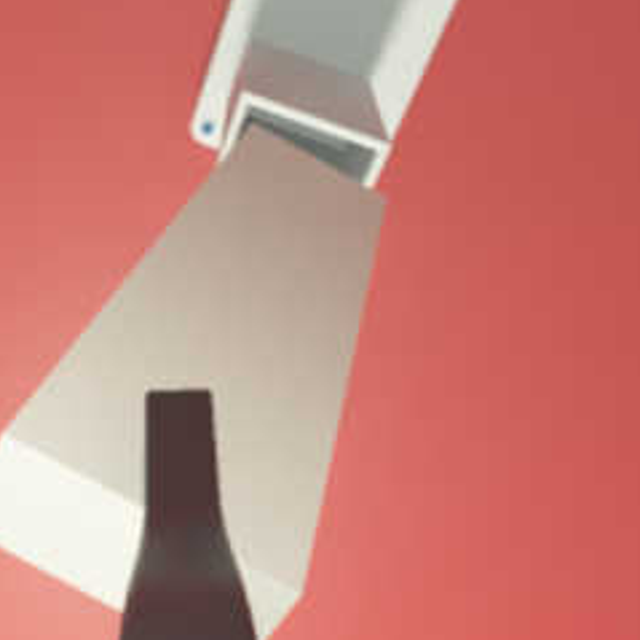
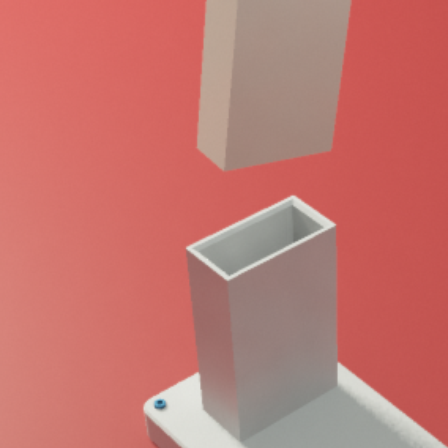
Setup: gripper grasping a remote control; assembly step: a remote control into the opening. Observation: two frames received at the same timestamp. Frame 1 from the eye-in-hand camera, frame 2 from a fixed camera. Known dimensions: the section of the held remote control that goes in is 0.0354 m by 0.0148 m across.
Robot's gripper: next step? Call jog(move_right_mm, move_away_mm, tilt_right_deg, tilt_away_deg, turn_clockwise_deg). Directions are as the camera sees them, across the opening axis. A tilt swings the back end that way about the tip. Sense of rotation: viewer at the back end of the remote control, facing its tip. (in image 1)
jog(0.3, 2.4, 9, 4, -6)
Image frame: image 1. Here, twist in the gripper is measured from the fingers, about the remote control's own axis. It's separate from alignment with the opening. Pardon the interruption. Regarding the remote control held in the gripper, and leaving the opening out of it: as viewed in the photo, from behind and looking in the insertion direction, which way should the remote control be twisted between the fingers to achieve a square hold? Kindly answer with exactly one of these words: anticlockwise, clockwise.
anticlockwise
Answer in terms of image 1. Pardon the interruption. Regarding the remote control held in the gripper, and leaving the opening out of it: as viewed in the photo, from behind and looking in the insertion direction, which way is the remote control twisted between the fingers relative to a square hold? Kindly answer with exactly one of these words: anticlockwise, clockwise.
clockwise
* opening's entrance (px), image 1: [302, 156]
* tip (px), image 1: [304, 188]
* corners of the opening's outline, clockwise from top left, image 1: [248, 104], [378, 151], [353, 205], [228, 160]
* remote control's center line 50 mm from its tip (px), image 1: [266, 266]
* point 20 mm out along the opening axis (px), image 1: [304, 182]
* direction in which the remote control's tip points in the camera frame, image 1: [0.25, -0.52, 0.82]
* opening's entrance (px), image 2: [261, 236]
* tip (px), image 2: [264, 149]
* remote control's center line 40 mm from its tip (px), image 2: [278, 11]
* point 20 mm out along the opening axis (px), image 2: [258, 179]
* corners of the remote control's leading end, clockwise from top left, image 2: [196, 147], [302, 128], [331, 150], [224, 171]
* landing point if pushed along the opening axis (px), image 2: [269, 237]
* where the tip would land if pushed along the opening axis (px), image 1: [301, 147]
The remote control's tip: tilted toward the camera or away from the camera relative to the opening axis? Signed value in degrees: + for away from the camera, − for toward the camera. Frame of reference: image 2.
-6.4
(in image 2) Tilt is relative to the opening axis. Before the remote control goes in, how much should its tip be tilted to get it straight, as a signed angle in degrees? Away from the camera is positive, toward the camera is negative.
+6.4°
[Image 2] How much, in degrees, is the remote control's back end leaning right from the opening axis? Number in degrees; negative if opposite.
7.9
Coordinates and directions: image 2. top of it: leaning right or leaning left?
right
